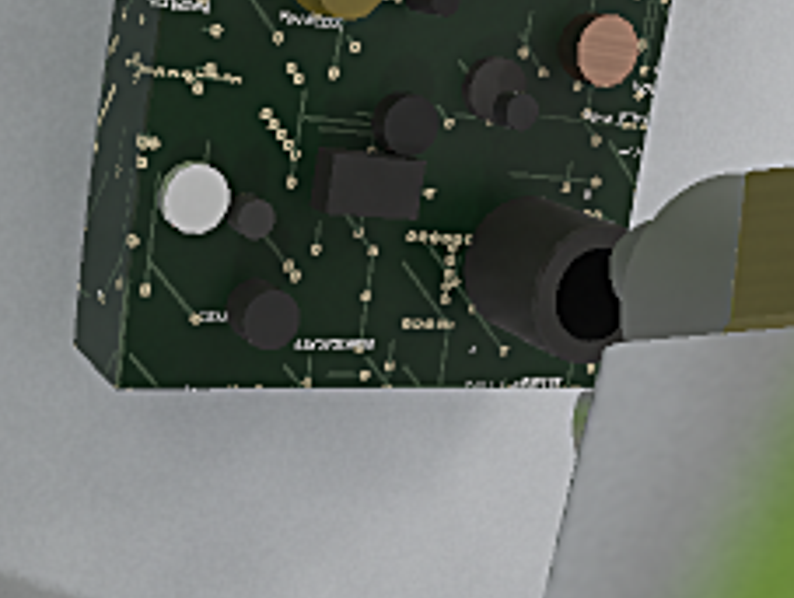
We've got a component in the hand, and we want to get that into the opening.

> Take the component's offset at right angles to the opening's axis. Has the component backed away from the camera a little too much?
No
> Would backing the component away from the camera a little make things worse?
No
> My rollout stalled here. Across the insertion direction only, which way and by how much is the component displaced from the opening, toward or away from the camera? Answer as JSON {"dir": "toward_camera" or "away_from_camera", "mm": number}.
{"dir": "toward_camera", "mm": 8.2}
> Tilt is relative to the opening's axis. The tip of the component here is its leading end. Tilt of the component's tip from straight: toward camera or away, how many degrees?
Away, 4°
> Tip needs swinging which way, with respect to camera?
Toward the camera.
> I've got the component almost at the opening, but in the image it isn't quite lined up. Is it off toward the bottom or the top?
top
